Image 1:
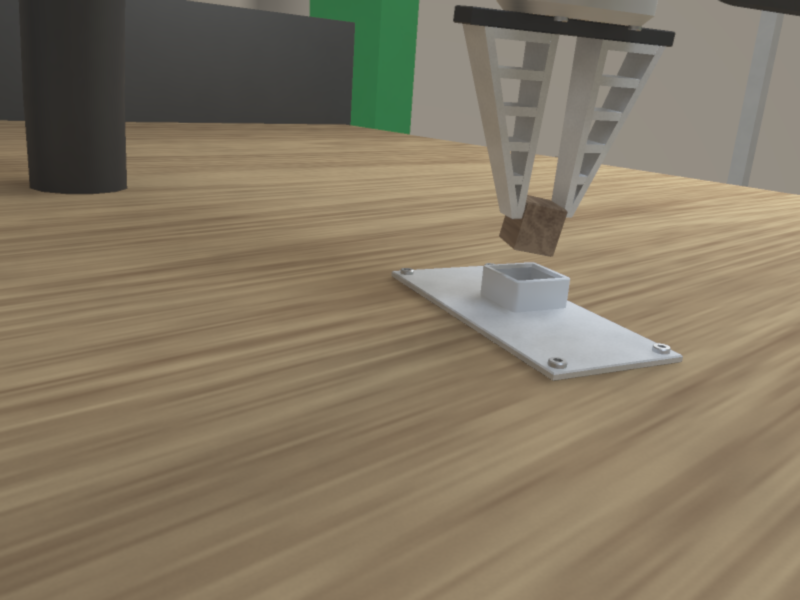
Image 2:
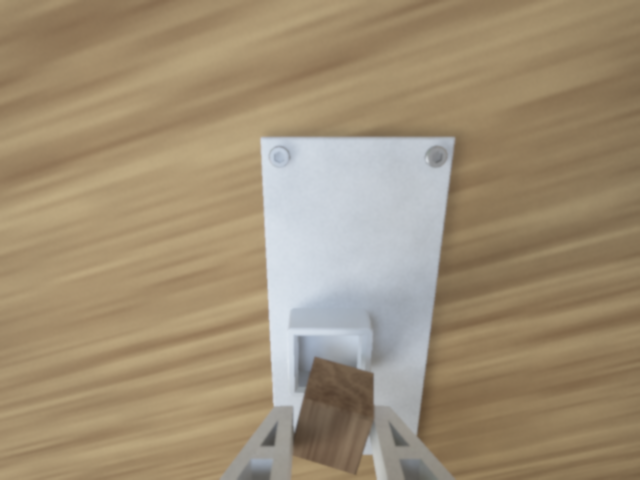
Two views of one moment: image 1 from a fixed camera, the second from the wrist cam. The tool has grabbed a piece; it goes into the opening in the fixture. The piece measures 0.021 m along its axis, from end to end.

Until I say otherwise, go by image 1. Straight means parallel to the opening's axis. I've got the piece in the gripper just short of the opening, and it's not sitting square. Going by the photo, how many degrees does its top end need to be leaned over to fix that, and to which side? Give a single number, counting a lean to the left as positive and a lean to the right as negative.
10°
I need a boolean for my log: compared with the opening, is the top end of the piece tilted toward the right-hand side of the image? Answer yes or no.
yes
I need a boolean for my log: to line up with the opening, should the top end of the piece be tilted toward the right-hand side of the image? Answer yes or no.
no
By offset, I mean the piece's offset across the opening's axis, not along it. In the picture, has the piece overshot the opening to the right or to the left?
It has overshot to the left.
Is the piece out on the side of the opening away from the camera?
No
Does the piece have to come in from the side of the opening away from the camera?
No
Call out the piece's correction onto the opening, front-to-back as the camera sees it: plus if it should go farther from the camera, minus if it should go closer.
+1 mm
